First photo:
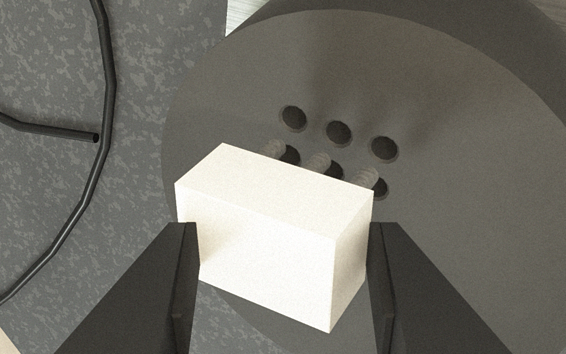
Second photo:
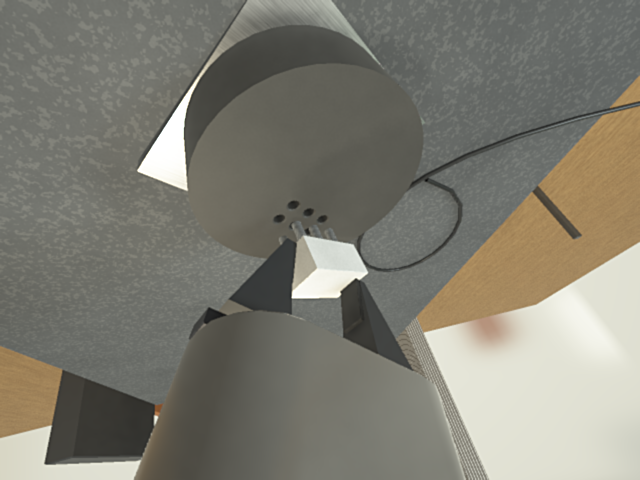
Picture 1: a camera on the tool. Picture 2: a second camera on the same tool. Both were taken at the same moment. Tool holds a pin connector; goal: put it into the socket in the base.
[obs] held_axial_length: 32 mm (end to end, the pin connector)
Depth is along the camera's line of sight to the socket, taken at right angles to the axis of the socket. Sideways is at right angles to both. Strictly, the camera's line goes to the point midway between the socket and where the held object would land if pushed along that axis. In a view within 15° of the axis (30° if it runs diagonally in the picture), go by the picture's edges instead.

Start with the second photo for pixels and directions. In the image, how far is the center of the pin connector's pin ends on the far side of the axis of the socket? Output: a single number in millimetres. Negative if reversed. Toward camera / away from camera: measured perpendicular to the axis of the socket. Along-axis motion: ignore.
-1
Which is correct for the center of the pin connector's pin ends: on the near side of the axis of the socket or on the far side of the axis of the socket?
near side
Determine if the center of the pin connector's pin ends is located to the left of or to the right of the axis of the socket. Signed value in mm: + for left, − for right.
1
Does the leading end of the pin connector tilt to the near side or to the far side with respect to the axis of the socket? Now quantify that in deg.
near side, 5°
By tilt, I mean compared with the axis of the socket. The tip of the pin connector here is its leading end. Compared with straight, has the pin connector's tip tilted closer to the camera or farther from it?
Closer to the camera.
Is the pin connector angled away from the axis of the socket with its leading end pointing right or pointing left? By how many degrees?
left, 3°
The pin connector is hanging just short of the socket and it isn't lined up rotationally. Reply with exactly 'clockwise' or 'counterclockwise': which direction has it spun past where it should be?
counterclockwise
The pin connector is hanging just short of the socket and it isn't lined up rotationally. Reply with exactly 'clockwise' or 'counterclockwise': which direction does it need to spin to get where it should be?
clockwise
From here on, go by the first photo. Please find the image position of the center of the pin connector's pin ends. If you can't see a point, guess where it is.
x=321, y=180
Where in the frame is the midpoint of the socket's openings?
x=333, y=153
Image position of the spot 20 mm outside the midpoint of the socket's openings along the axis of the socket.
x=303, y=197
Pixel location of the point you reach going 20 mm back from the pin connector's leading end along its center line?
x=280, y=226
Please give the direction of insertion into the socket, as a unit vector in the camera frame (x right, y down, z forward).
[0.40, -0.53, 0.75]
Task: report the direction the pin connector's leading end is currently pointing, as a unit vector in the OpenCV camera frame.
[0.49, -0.50, 0.72]
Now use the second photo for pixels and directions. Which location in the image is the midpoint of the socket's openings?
x=301, y=219
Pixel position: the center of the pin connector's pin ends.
x=306, y=234
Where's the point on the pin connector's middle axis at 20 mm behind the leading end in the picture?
x=319, y=264
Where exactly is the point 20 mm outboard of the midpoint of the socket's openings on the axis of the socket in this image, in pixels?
x=311, y=246
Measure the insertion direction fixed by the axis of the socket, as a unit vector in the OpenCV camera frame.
[-0.30, -0.76, 0.57]
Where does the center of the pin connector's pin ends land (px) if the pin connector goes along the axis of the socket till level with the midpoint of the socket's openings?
x=300, y=218
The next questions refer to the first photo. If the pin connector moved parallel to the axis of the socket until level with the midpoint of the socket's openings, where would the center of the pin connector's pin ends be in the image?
x=338, y=155
